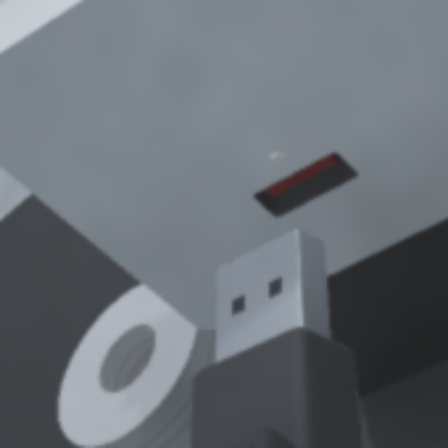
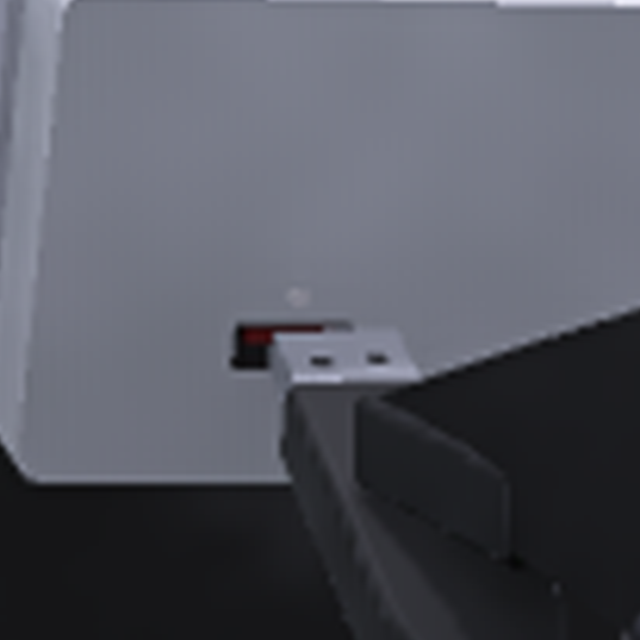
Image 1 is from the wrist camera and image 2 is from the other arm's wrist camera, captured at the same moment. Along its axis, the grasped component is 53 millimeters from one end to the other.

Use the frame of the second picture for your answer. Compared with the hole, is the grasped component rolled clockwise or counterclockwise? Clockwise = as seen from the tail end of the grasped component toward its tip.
Counterclockwise
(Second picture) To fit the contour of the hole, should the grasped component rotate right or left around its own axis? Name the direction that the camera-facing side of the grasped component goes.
Right
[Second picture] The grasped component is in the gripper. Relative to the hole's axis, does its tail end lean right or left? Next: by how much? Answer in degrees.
5.4° left
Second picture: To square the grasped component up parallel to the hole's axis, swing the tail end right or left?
Right
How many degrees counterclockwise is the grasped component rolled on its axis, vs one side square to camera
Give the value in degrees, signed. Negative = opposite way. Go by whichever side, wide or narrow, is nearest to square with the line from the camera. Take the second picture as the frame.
-25.7
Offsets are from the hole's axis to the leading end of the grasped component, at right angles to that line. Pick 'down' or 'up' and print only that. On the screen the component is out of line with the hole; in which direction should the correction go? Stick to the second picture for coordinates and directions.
down
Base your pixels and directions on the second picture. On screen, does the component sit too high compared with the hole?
Yes
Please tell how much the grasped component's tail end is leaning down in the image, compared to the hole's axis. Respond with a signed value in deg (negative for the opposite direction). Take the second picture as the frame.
11.2
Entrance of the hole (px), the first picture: (305, 185)
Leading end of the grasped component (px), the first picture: (270, 254)
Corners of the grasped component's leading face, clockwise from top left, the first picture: (215, 267), (297, 225), (325, 241), (244, 281)
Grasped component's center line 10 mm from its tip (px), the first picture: (272, 342)
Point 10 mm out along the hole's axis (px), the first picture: (304, 250)
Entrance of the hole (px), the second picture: (292, 347)
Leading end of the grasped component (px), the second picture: (332, 349)
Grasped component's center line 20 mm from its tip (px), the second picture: (387, 466)
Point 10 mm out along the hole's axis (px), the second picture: (327, 382)
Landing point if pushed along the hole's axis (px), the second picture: (285, 303)
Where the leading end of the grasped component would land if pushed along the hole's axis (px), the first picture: (273, 167)
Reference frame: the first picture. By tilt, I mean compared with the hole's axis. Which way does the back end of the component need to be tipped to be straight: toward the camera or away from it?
The back end needs to be tipped toward the camera.
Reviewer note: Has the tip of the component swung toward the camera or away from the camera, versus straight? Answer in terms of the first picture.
The tip has swung 12.0° toward the camera.
